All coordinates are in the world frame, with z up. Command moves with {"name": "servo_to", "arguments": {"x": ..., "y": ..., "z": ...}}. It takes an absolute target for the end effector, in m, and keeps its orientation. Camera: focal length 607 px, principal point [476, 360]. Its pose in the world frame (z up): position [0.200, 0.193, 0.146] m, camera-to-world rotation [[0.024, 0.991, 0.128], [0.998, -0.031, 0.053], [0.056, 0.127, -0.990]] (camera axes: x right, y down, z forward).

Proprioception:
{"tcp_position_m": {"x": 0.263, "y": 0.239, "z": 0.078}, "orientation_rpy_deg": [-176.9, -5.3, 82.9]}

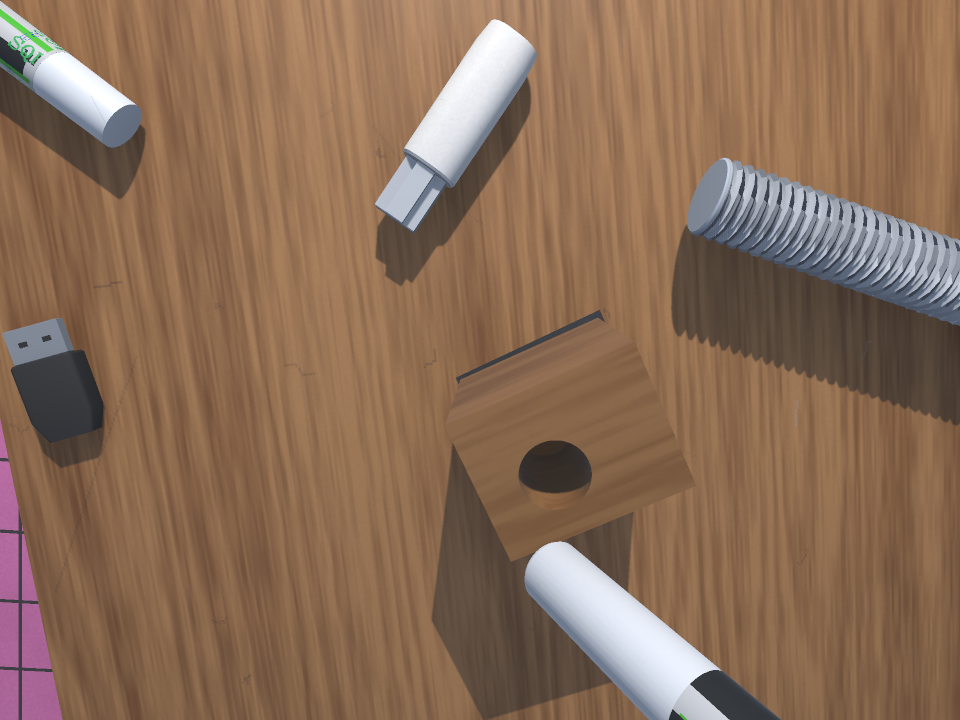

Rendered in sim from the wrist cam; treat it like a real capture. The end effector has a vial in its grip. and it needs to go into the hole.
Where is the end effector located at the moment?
{"x": 0.263, "y": 0.239, "z": 0.078}
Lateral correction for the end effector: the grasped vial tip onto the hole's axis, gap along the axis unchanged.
{"name": "servo_to", "arguments": {"x": 0.246, "y": 0.241, "z": 0.079}}
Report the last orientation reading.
[-176.9, -5.3, 82.9]
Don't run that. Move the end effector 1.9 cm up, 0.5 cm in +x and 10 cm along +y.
{"name": "servo_to", "arguments": {"x": 0.268, "y": 0.339, "z": 0.097}}
